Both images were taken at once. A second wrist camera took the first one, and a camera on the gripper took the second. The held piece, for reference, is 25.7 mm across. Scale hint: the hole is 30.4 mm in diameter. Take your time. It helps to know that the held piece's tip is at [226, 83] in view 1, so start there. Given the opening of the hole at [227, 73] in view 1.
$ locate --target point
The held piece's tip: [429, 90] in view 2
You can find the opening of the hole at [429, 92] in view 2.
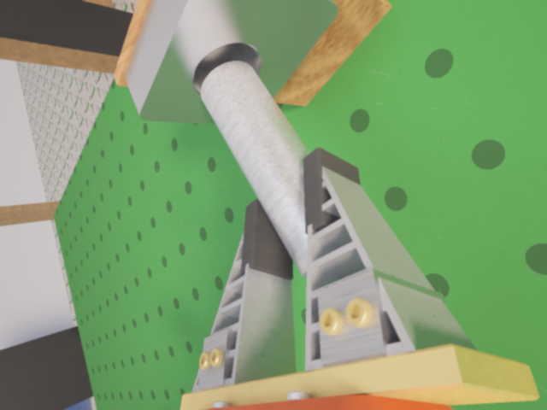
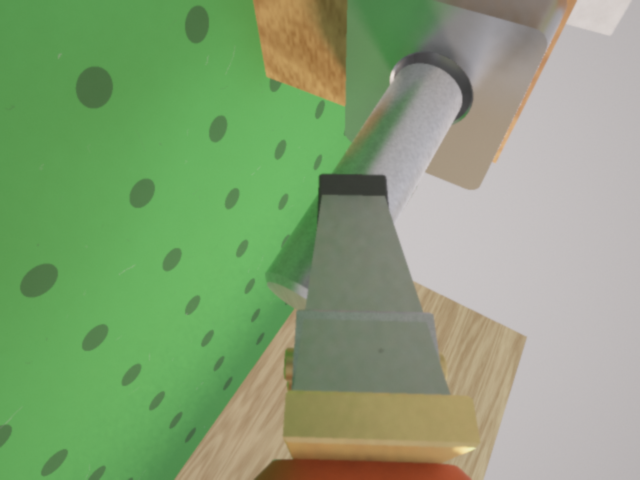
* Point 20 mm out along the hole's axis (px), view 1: [246, 109]
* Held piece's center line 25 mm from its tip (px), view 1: [252, 124]
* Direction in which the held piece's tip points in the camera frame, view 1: [-0.47, -0.80, 0.37]
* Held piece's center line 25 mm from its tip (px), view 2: [398, 140]
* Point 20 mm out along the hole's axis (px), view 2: [407, 126]
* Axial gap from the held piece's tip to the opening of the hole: 3 mm
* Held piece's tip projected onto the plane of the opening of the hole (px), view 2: [432, 85]
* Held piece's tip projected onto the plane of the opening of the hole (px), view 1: [224, 78]
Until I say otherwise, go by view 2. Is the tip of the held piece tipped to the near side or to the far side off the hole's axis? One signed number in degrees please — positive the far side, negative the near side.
-5
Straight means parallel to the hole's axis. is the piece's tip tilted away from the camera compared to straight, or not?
no
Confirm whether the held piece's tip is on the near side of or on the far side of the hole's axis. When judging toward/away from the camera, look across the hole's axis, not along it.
Near side
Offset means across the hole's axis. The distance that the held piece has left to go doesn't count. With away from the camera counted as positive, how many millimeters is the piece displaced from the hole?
-3 mm
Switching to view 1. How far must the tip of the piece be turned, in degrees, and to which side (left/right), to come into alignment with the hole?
4 degrees, right
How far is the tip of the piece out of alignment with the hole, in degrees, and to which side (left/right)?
4 degrees, left
